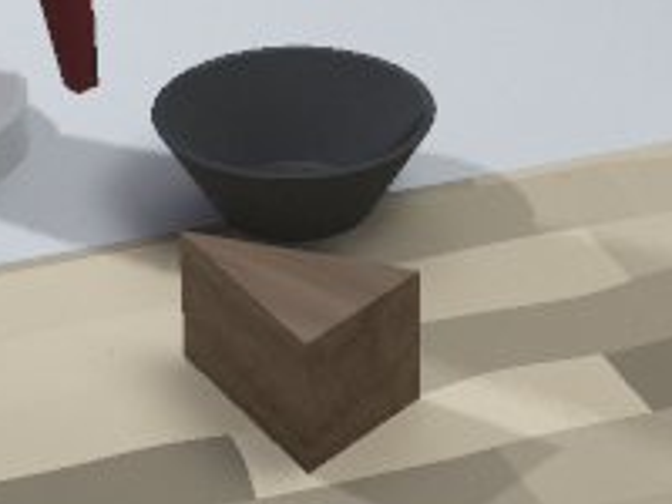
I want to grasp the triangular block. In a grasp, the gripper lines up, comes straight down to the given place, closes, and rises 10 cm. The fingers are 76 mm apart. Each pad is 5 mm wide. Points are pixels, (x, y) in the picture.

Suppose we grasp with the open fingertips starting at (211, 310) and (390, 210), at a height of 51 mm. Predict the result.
The fingers miss it, and close on air.
